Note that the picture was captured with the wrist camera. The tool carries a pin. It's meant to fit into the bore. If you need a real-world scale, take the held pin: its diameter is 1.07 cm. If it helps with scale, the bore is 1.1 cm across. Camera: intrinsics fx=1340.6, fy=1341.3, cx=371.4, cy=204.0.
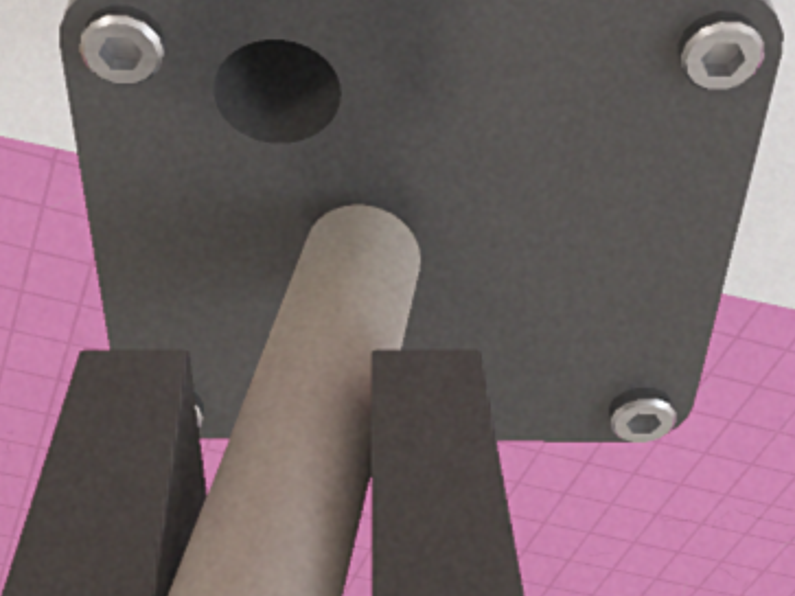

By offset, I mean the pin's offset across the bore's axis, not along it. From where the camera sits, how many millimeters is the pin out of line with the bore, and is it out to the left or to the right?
8.2 mm, to the right
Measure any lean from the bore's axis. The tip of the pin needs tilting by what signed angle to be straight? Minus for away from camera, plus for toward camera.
+11°
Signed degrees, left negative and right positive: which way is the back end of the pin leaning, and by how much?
-9°
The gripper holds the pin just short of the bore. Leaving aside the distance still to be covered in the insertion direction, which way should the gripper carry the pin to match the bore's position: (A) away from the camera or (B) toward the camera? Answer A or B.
B
